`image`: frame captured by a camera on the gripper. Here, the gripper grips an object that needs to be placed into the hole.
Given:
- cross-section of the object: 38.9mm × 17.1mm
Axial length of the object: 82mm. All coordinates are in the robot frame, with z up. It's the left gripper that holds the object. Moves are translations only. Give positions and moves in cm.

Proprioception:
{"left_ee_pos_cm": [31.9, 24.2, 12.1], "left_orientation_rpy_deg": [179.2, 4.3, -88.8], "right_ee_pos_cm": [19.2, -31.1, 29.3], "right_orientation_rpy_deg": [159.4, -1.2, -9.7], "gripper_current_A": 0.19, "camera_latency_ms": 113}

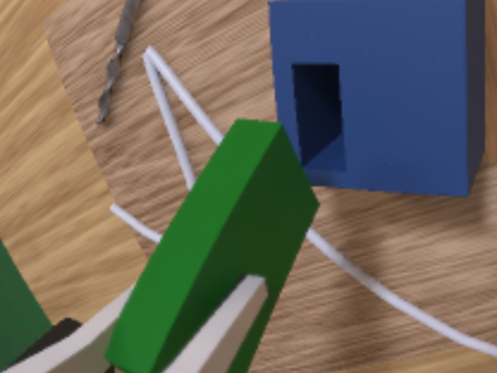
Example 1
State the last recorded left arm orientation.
[179.2, 4.3, -88.8]
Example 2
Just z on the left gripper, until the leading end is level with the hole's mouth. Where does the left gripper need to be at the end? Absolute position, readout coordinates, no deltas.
[31.9, 24.2, 9.2]
